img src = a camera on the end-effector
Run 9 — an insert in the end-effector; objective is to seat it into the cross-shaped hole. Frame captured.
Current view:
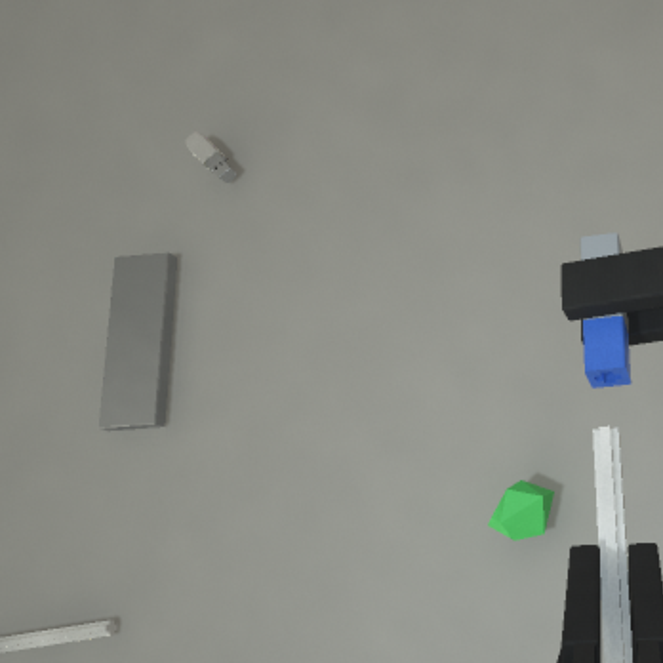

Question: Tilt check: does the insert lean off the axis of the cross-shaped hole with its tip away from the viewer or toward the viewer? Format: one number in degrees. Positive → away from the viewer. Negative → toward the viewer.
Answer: -3
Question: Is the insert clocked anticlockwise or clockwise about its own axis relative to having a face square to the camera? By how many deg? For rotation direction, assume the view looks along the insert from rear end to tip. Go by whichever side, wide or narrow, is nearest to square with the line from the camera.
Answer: Hard to tell from this view: probably between 16° clockwise and 19° anticlockwise. I'd look again from closer, or from another side.
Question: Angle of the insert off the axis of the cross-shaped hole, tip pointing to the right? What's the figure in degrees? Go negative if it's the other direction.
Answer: -1
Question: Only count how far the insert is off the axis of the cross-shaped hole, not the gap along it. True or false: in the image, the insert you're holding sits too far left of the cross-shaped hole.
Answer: True
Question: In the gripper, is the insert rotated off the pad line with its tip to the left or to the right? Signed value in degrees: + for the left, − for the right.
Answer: 2
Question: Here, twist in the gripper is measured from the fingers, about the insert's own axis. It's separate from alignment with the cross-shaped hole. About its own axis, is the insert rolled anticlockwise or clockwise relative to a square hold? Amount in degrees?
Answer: Hard to tell from this view: probably between 7° clockwise and 28° anticlockwise. I'd look again from closer, or from another side.
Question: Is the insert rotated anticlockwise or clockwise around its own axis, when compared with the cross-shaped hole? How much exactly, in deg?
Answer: Unclear from this view: somewhere between 17° clockwise and 19° anticlockwise. I'd look again from closer, or from another side.
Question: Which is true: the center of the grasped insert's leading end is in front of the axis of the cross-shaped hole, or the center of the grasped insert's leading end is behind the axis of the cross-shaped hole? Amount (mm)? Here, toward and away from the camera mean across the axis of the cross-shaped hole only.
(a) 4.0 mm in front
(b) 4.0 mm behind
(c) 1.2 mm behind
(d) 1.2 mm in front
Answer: a
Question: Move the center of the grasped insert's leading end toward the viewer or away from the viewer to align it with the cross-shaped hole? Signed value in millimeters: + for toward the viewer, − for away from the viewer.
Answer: -4.0
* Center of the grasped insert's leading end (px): [606, 430]
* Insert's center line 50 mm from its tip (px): [616, 615]
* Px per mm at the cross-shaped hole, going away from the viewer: 1.5
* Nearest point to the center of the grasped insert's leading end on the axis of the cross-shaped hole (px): [611, 435]
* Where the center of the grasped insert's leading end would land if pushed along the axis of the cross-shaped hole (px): [603, 372]
